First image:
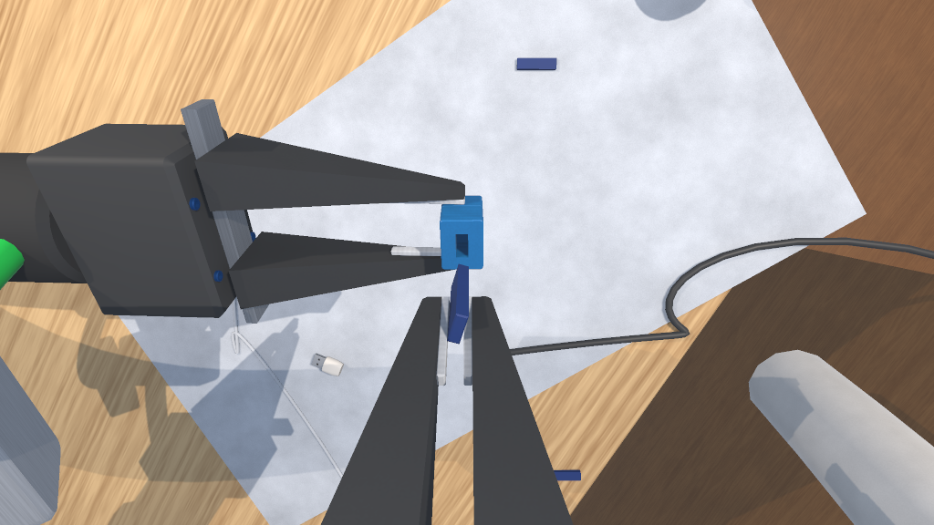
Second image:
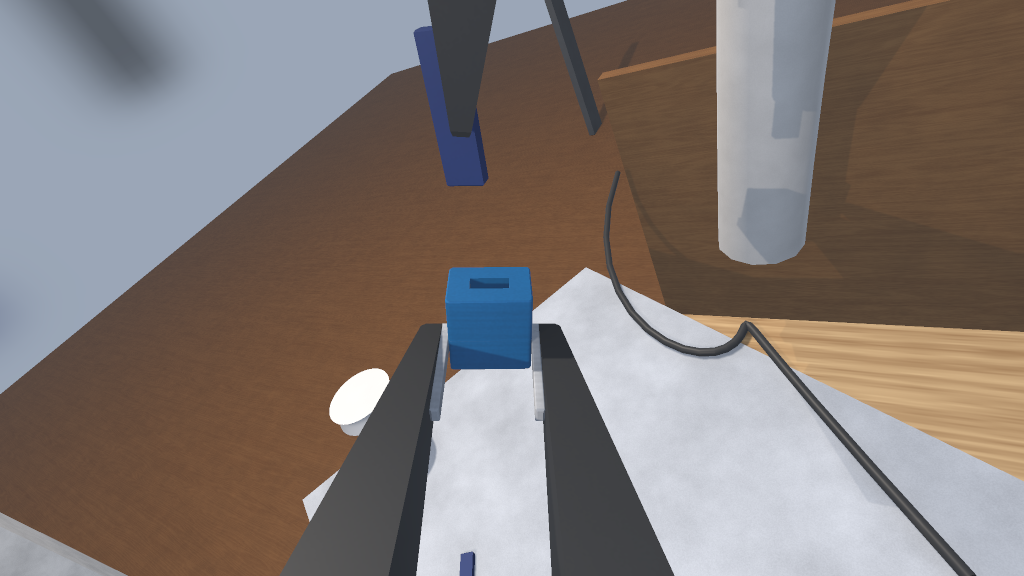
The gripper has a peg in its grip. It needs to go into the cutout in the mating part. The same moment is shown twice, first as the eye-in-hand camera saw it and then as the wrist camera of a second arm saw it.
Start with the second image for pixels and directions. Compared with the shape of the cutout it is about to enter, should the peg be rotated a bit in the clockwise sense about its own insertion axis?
No
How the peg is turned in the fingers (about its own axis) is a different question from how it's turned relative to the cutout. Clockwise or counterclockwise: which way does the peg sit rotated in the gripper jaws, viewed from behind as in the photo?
Clockwise
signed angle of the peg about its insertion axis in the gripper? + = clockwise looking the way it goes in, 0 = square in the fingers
+17°
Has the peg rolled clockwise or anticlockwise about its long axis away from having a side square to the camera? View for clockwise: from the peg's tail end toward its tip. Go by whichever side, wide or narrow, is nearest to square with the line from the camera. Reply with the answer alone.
Clockwise
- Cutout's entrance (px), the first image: (461, 245)
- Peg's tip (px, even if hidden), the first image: (459, 276)
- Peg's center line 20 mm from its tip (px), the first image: (458, 304)
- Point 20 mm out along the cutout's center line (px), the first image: (461, 273)
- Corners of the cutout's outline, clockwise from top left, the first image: (455, 234), (468, 234), (468, 257), (456, 257)
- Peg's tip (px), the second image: (468, 183)
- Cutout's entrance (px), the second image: (489, 283)
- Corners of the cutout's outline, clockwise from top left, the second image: (469, 278), (508, 277), (509, 288), (469, 288)
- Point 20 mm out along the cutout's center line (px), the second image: (487, 217)
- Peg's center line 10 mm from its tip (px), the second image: (460, 143)
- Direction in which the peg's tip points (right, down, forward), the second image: [0.14, 0.82, 0.56]
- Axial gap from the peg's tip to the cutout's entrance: 29 mm
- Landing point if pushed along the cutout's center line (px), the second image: (472, 283)
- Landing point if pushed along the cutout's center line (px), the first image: (461, 236)
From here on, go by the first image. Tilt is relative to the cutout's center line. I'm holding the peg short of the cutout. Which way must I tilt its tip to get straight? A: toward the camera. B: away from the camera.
A
